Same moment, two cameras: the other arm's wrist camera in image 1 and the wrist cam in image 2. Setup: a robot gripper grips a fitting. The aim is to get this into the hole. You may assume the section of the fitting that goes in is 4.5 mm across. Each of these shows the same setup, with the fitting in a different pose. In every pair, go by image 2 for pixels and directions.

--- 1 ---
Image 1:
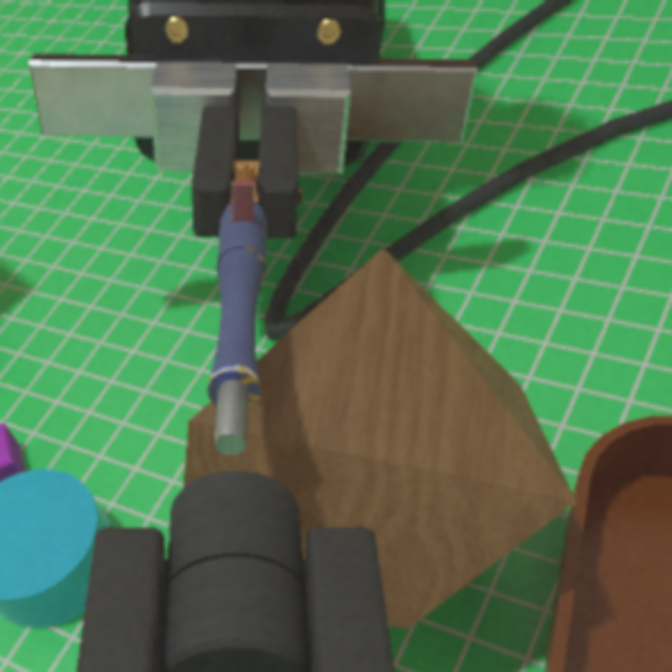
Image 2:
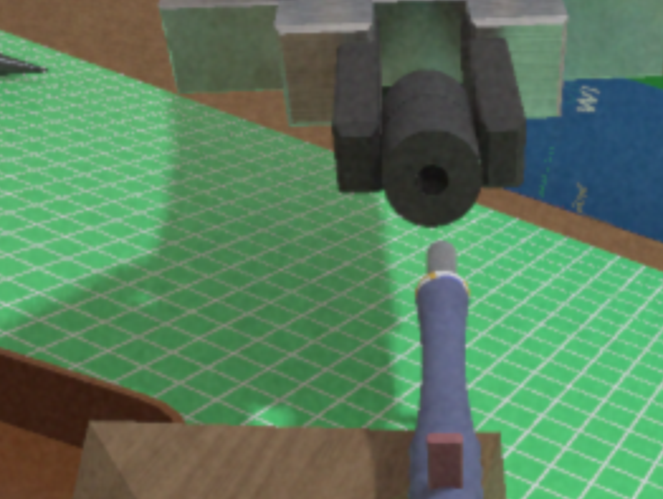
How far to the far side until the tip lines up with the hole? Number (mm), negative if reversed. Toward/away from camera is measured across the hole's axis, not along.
-3.2

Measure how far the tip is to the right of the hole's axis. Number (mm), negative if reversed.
0.3

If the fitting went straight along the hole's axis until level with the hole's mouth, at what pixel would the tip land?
(436, 199)

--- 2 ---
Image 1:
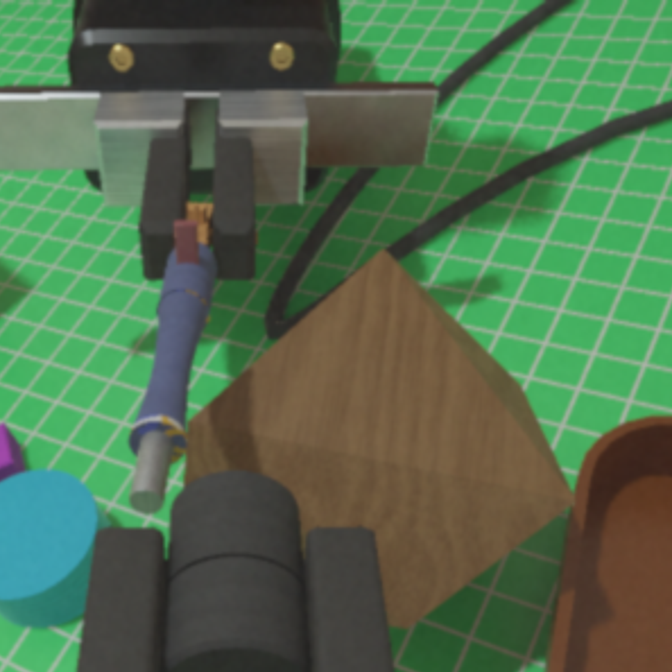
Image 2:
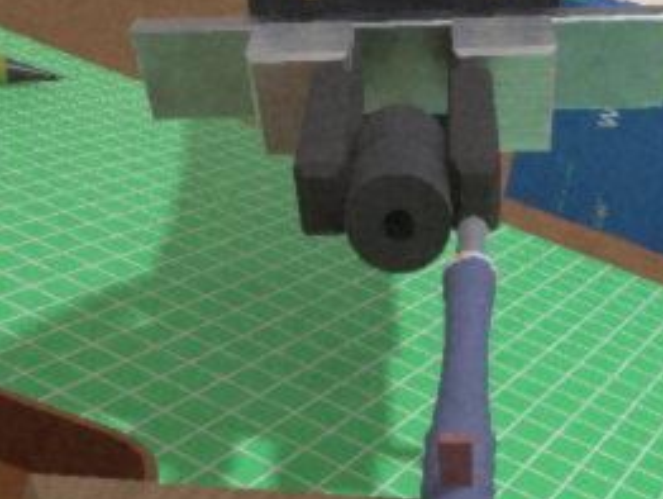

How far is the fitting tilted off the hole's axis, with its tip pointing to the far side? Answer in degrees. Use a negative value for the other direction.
-3.5

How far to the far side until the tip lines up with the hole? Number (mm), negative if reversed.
0.4

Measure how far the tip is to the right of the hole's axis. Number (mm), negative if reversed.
11.2

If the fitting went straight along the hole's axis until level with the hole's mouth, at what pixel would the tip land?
(472, 222)
